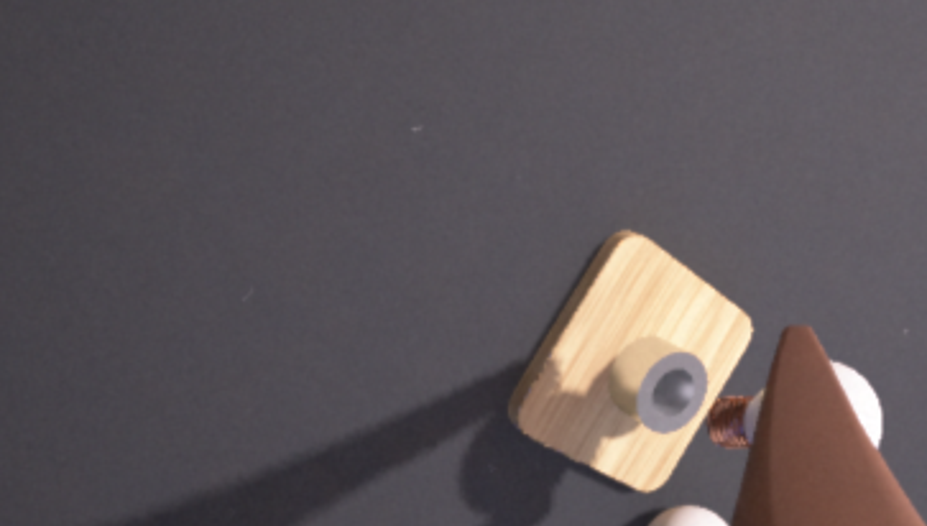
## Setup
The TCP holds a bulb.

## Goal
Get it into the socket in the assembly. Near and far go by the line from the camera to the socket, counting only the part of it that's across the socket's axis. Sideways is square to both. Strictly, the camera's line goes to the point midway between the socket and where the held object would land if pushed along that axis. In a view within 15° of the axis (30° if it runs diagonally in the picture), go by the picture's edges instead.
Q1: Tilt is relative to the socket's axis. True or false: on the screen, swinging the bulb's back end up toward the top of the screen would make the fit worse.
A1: True
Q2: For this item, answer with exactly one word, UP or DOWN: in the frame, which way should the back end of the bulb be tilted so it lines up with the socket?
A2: DOWN
